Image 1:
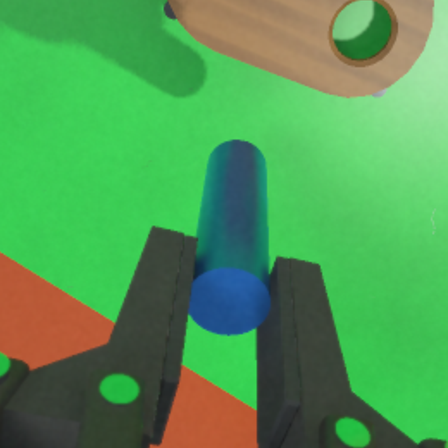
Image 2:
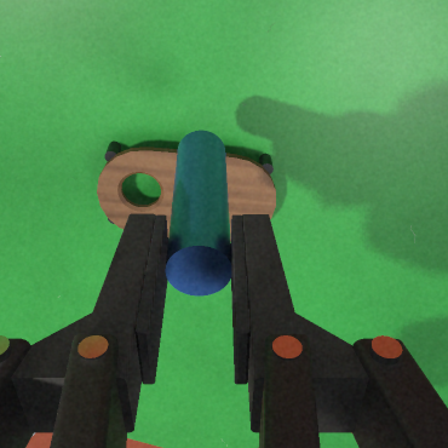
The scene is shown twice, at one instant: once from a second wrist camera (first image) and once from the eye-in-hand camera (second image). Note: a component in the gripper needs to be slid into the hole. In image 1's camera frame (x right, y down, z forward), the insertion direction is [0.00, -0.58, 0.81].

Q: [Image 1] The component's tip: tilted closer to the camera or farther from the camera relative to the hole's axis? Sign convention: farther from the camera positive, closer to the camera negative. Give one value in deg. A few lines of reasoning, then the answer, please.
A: Tip at (236, 167)
50 mm back along its center line: (229, 286)
If it were straight, that would be at (231, 292)
The difference has a component of 5.8 px closer to the camera
At about 4.55 px/mm, that's 5.8 / 4.55 = 1.3 mm
Its back end leans asin(1.3 / 50) = 1° that way, so its tip points farther from the camera
Answer: 1
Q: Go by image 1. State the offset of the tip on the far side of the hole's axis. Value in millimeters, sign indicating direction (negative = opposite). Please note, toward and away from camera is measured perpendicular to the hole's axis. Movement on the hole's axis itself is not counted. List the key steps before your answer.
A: Image 1: tip at (236, 167), hole at (363, 32)
Image 2: tip at (201, 152), hole at (140, 192)
Let g be the gap along the axis, d the offset away from image 1's camera, and s the offset to the right in image 1
s ≈ -37.3 mm
In image 1 it looks 10.7 mm out along the axis: 0.3 g + 0.89 d + 0.34 s = 10.7
In image 2 it looks -16.2 mm out along the axis: 0.53 g - 0.6 d + 0.59 s = -16.2
Solving: g = 29.5 mm, d = 16.3 mm
Answer: 16.3
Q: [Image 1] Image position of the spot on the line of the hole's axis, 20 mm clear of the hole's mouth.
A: (375, 55)
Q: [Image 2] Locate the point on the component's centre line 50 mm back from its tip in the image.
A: (199, 257)
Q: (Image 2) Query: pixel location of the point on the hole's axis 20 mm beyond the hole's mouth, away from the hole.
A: (134, 221)
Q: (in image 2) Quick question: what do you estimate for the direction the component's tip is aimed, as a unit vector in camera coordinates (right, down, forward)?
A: [-0.01, -0.60, 0.80]
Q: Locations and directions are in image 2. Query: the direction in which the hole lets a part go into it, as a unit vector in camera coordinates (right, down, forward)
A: [0.00, -0.59, 0.81]
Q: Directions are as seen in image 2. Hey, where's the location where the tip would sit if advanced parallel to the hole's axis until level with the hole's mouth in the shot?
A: (203, 114)
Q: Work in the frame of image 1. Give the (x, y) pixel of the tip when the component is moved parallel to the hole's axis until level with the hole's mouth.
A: (238, 121)
